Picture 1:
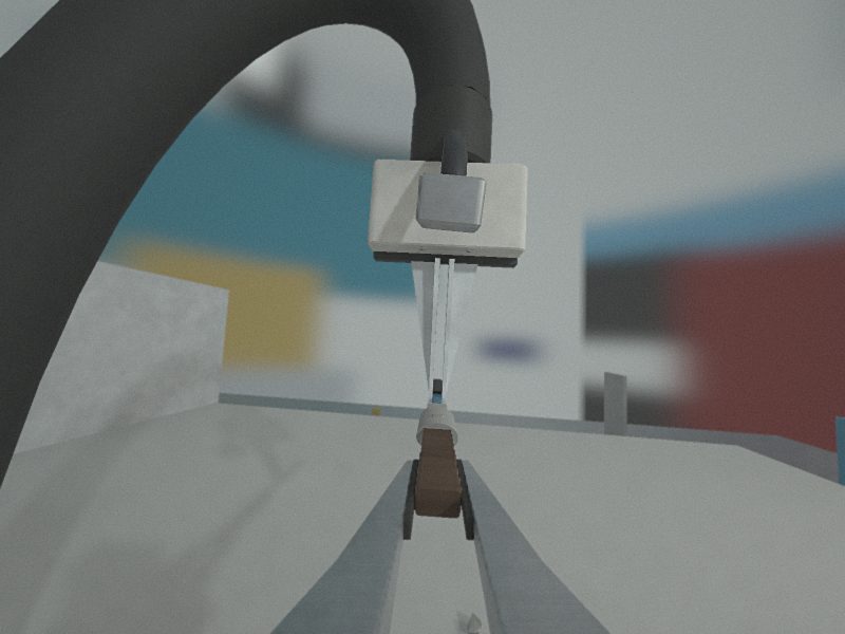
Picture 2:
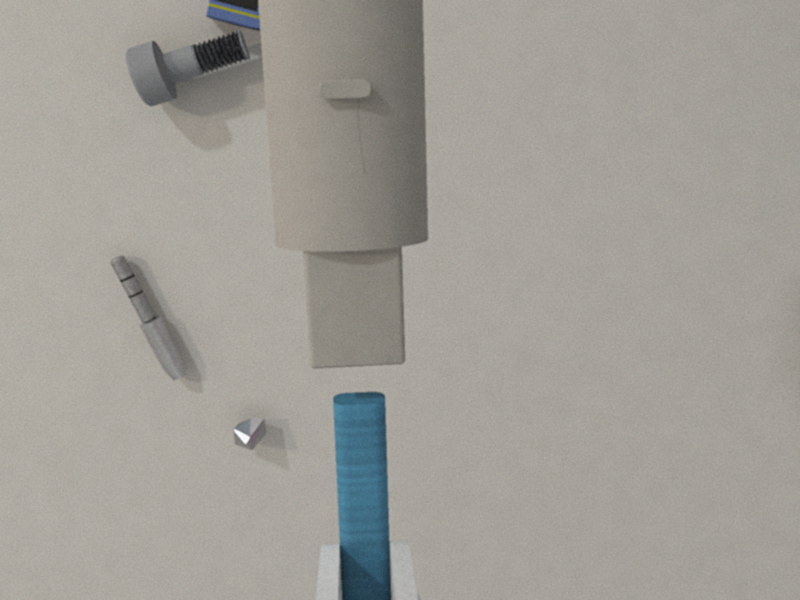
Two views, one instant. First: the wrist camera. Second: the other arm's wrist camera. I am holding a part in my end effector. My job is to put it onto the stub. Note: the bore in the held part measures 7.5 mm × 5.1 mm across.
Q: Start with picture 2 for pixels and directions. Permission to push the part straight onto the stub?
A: Yes. It's lined up and straight, so slide it straight on.

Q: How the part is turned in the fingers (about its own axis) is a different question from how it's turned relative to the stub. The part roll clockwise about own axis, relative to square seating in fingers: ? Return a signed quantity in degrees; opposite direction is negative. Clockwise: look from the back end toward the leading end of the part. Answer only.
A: 4
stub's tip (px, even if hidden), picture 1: [436, 408]
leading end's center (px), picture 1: [436, 411]
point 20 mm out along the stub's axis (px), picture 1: [436, 417]
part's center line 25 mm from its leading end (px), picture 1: [436, 423]
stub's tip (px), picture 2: [359, 398]
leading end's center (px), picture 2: [357, 355]
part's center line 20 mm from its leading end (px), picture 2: [350, 207]
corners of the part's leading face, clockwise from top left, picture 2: [313, 346], [401, 342], [406, 364], [309, 369]
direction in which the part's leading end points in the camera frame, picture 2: [0.03, 0.97, 0.24]
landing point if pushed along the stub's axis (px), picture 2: [359, 398]
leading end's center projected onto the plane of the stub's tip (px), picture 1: [436, 408]

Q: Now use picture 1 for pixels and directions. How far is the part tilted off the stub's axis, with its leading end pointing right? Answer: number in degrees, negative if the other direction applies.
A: 0

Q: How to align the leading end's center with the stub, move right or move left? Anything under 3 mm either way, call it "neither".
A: neither
